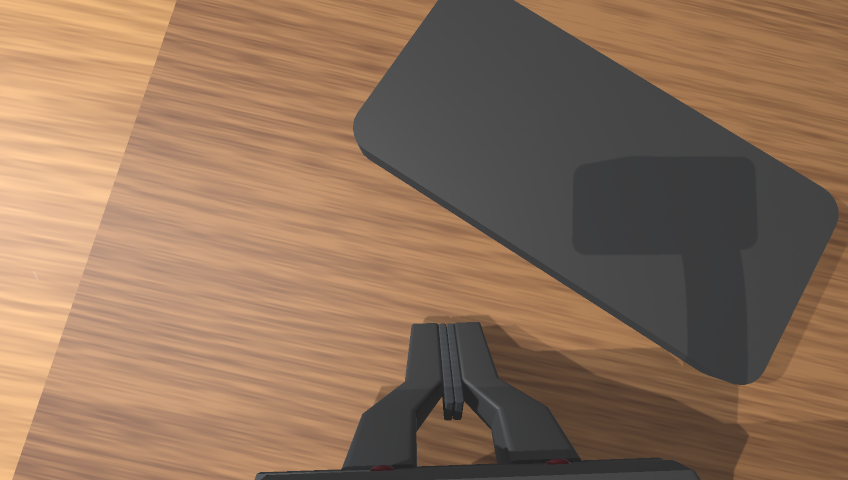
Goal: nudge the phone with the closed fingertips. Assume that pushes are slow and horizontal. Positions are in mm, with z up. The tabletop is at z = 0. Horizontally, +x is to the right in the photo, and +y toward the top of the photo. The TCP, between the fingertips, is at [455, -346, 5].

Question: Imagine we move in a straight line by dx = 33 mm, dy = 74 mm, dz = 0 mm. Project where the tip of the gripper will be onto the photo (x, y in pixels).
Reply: [532, 127]

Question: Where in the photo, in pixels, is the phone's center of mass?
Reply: [589, 173]

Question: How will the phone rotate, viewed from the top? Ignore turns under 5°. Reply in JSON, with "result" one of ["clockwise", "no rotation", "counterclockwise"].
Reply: {"result": "clockwise"}

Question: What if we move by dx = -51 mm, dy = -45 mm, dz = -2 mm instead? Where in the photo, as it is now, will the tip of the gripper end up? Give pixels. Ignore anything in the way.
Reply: [292, 472]

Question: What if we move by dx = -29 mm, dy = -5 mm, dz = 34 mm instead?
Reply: [337, 381]
